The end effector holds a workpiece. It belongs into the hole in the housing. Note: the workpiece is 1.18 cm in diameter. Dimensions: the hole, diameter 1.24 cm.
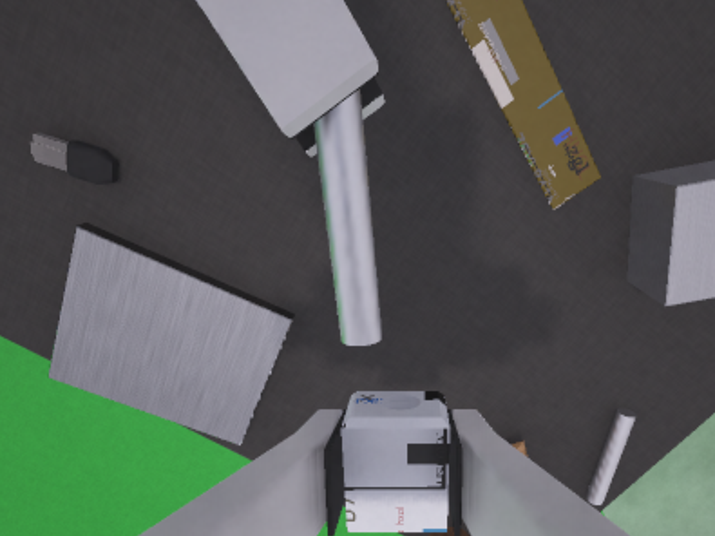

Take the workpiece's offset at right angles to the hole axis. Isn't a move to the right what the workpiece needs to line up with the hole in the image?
Yes
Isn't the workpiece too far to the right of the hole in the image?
No
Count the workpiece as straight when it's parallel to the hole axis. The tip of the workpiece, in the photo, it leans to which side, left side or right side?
right
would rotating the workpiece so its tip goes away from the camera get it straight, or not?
no
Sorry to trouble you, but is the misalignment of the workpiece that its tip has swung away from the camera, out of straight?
Yes
